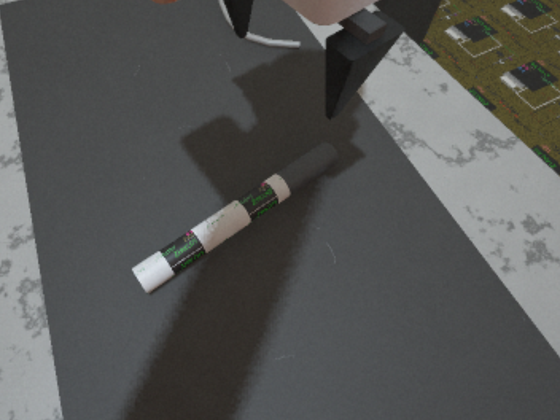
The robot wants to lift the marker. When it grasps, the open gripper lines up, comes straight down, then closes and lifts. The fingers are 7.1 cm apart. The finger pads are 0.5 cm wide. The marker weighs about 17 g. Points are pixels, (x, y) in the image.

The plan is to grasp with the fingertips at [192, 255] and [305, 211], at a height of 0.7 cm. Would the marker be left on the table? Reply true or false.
true
